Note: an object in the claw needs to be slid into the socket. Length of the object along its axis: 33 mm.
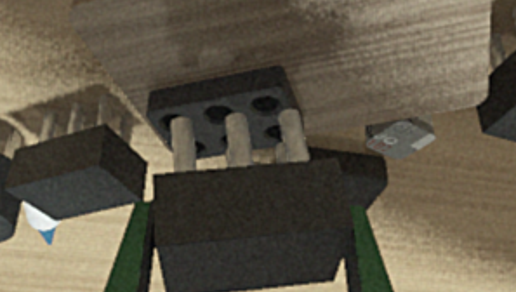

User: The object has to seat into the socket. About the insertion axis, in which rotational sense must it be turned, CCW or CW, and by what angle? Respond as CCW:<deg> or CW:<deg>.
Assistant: CCW:20
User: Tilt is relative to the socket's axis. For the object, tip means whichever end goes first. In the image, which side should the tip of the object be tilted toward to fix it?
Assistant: Right
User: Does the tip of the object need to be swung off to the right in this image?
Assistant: Yes.
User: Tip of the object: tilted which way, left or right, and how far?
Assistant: 8° to the left
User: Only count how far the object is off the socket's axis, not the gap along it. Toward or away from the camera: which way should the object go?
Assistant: Away from the camera
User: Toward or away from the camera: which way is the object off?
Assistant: Toward the camera
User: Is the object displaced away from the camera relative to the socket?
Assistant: No
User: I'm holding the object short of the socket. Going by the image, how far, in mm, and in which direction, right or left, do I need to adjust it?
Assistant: 2.1 mm, left
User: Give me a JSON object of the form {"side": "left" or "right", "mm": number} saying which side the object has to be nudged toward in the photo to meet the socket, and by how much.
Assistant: {"side": "left", "mm": 2.1}
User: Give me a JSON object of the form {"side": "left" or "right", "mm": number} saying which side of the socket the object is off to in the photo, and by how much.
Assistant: {"side": "right", "mm": 2.1}
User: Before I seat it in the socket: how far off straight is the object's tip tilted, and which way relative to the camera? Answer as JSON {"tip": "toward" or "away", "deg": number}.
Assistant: {"tip": "away", "deg": 3}
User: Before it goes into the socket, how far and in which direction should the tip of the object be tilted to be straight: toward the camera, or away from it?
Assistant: 3° toward the camera
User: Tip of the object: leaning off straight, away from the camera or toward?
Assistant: Away
